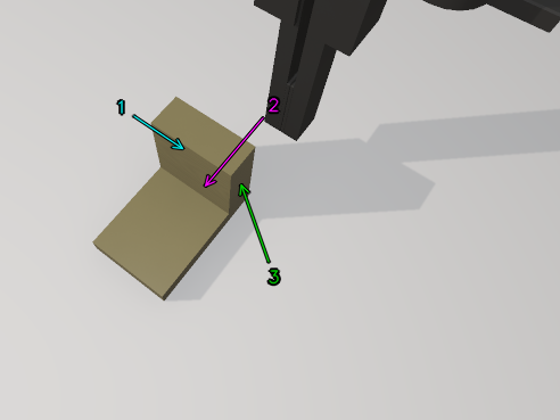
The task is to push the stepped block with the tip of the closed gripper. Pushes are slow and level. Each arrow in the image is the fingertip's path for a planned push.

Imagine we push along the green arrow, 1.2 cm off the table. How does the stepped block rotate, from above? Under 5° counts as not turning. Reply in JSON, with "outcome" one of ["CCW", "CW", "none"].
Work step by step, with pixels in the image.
The push goes from (268, 261) to (241, 185).
In the image, it goes mostly up.
The center of mass is at (189, 187). Projected to the push's height, it's at (189, 192).
The push's line passes right of the center of mass.
Pushing up, right of the center of mass, turns it counterclockwise.
Answer: {"outcome": "CCW"}
